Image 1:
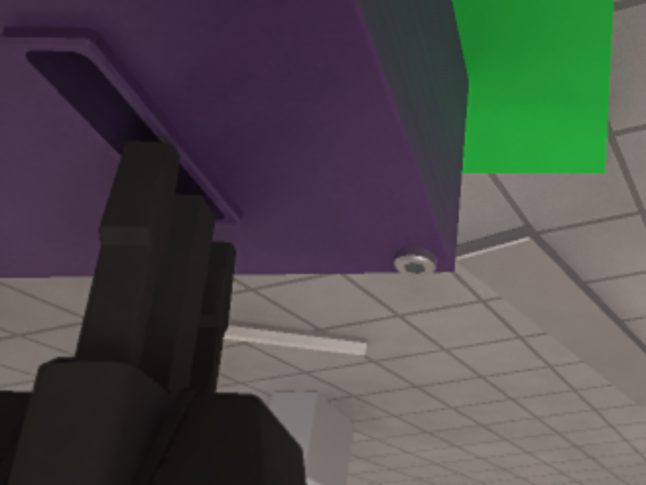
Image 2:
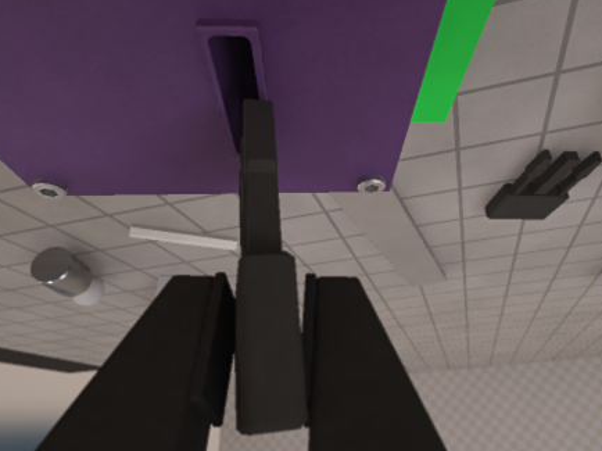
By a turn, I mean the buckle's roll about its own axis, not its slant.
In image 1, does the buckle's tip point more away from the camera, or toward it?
Away
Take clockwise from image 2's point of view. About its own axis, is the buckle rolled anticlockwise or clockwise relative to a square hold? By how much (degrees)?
Clockwise, 13 degrees
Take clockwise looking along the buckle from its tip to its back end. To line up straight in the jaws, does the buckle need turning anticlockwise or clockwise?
Clockwise
